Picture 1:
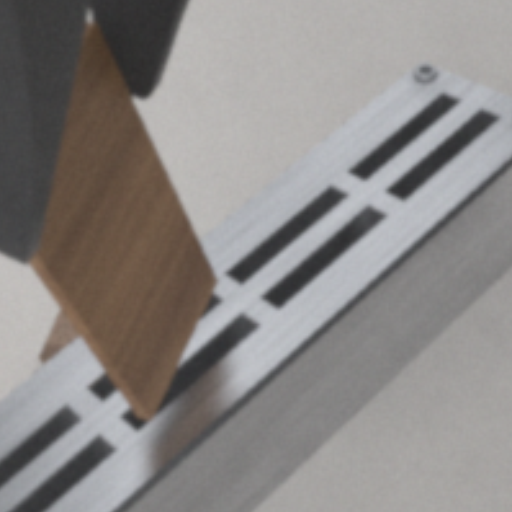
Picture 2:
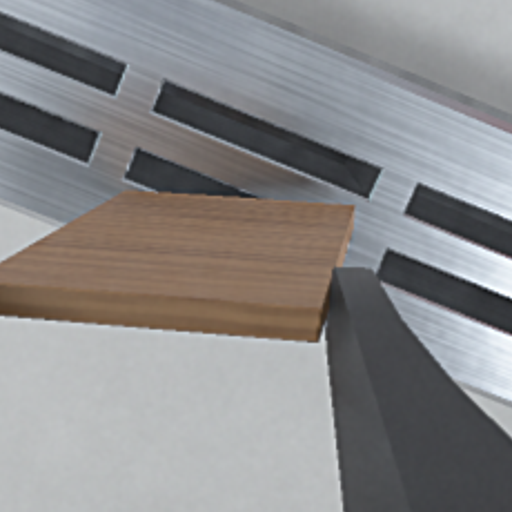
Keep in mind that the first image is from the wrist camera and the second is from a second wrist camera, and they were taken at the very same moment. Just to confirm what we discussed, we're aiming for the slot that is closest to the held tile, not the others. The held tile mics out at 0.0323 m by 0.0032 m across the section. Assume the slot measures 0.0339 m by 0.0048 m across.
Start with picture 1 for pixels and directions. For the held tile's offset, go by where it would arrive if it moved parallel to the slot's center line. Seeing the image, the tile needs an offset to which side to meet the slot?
The right
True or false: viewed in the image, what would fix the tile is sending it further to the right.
True
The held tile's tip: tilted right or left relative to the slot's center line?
right
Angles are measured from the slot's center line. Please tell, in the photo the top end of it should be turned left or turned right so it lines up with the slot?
right
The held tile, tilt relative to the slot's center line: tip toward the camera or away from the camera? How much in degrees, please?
away, 6°
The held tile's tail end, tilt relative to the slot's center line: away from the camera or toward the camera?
toward
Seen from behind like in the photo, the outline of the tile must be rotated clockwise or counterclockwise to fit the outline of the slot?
clockwise
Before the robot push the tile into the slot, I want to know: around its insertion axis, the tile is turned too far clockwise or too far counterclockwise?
Too far counterclockwise
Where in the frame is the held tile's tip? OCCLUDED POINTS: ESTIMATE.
(179, 347)
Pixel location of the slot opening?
(191, 370)
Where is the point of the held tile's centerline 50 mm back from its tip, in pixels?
(90, 192)
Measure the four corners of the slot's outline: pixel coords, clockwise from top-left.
(121, 416), (242, 313), (259, 325), (137, 430)
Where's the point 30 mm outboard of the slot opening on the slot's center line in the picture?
(167, 270)
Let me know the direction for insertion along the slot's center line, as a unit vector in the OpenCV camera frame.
[0.23, 0.68, 0.70]
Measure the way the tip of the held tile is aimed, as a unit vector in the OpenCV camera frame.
[0.36, 0.56, 0.74]
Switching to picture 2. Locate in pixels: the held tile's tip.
(238, 208)
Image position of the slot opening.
(238, 207)
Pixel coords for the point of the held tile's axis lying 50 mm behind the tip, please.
(179, 270)
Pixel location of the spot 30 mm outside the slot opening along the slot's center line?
(250, 256)
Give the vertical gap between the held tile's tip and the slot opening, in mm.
7.3 mm
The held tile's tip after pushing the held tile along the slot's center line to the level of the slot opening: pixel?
(235, 198)
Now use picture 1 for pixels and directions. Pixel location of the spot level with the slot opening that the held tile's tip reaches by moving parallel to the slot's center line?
(184, 370)
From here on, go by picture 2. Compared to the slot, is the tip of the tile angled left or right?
Right.
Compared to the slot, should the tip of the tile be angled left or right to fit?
Left.
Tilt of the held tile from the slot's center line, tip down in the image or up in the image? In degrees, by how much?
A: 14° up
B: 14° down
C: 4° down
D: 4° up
C
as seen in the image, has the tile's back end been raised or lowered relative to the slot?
it's been raised.
